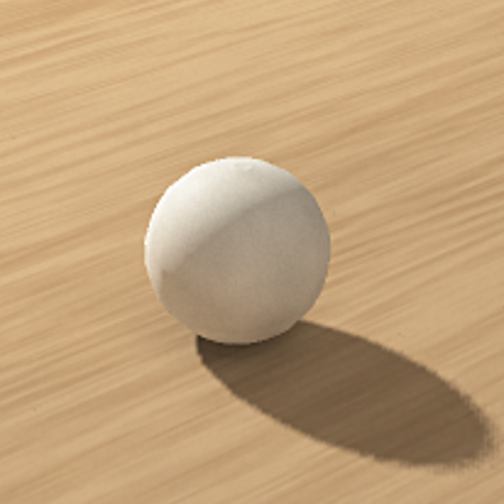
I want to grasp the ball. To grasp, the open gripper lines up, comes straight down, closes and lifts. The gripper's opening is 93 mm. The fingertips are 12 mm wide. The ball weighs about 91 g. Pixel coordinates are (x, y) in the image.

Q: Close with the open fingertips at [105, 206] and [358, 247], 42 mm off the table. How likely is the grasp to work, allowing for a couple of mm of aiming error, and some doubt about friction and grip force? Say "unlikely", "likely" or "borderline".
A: likely
